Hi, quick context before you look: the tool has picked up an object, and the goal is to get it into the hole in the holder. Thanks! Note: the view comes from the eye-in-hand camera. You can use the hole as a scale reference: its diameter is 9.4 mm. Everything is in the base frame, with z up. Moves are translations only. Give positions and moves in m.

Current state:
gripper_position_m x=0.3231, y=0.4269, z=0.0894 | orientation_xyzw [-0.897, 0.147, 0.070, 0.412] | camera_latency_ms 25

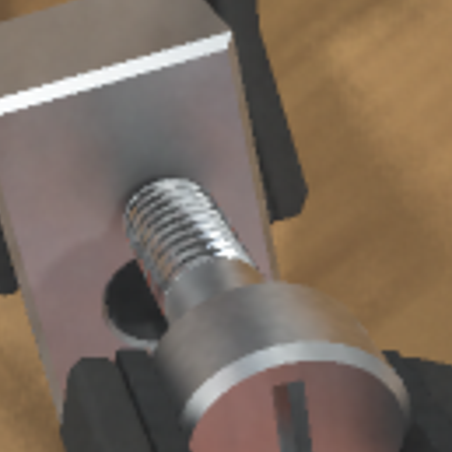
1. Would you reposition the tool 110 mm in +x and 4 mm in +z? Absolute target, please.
x=0.4331, y=0.4269, z=0.0934
